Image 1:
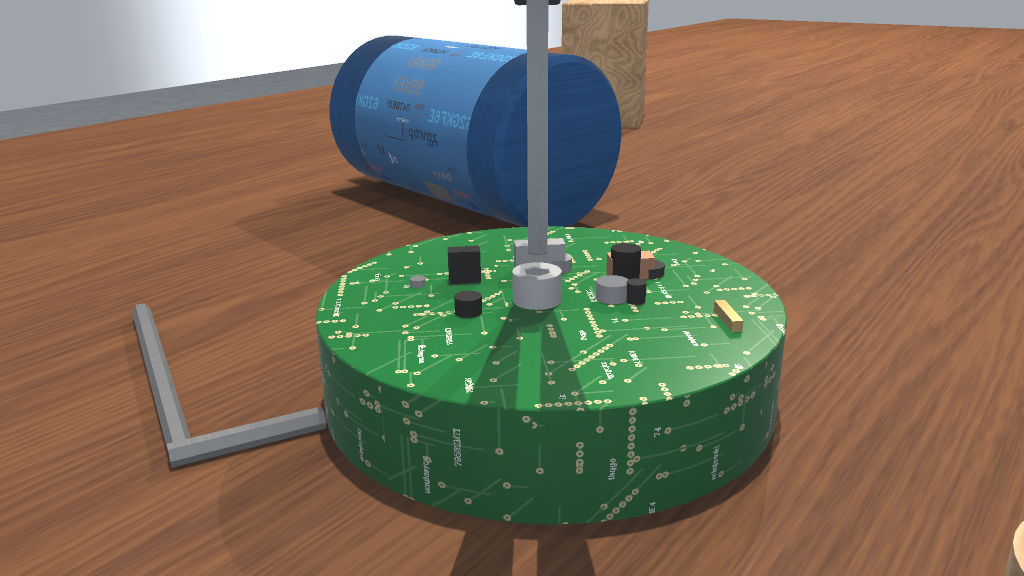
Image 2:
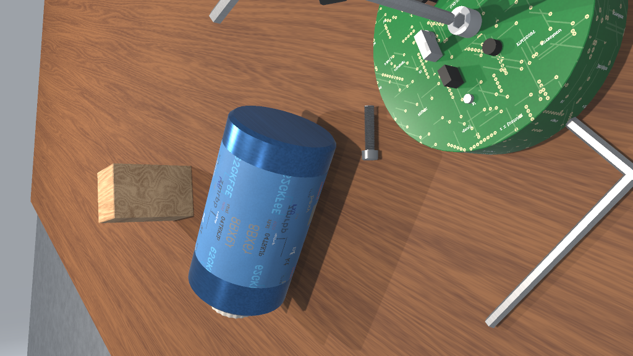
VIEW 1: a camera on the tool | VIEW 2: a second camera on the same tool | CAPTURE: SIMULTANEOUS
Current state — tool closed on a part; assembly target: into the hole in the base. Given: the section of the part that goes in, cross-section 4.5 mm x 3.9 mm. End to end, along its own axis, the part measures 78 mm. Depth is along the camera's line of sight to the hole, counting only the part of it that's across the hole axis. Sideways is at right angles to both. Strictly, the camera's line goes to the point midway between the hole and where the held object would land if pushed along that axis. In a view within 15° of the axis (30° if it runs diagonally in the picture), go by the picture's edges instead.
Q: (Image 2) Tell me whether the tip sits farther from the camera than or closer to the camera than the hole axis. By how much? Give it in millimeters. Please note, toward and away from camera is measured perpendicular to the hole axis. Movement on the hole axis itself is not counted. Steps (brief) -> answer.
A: Image 2: tip at (450, 18), hole at (458, 20)
Image 1: tip at (537, 252), hole at (536, 270)
Let g be the gap along the axis, d the offset away from image 2's camera, and s the offset downward in image 2
s ≈ 0.3 mm
In image 2 it looks 2.9 mm out along the axis: 0.65 g + 0.76 d = 2.9
In image 1 it looks 3.7 mm out along the axis: 0.94 g + 0.24 d + 0.25 s = 3.7
Solving: g = 3.7 mm, d = 0.7 mm
Answer: 0.7 mm farther
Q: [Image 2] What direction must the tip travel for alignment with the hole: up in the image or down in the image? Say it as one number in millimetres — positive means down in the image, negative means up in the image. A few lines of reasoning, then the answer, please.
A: Tip at (450, 18), hole at (458, 20)
Gap along the axis ≈ 3.7 mm
Pushed straight in, it lands at (457, 20)
Its miss has a component of 0.9 px down in the image
Scale that way ≈ 3.06 px/mm
Offset = 0.9 / 3.06 = 0.3 mm
Answer: -0.3
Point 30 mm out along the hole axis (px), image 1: (536, 119)
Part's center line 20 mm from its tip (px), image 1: (537, 152)
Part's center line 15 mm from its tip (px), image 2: (420, 9)
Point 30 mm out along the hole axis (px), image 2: (398, 1)
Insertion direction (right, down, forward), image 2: [0.80, 0.02, 0.61]
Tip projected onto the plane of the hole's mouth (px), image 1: (537, 269)
